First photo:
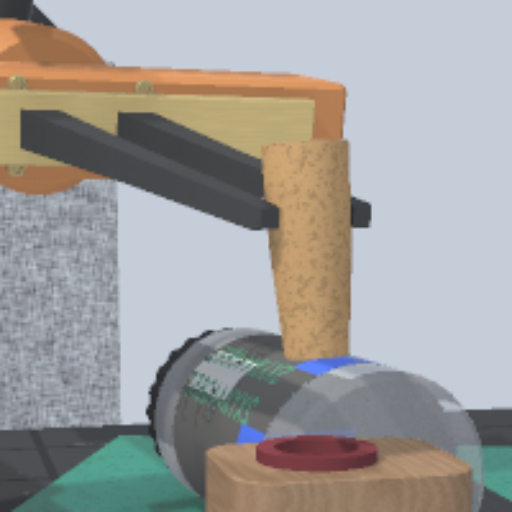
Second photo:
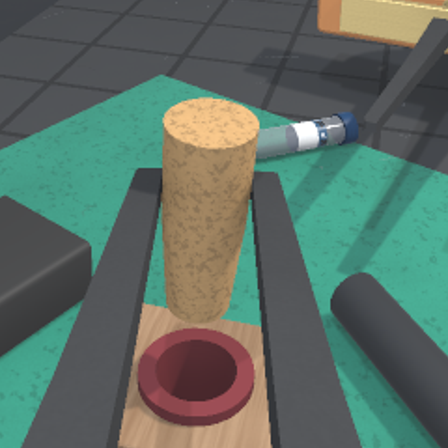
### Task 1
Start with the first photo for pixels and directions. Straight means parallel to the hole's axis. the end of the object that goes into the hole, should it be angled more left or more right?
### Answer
left
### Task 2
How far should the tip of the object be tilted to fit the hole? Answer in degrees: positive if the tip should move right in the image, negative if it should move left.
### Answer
-4°
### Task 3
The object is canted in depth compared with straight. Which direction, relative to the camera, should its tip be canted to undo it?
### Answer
Away from the camera
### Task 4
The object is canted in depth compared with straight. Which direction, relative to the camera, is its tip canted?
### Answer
Toward the camera
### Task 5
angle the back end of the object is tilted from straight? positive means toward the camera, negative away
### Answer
-2°
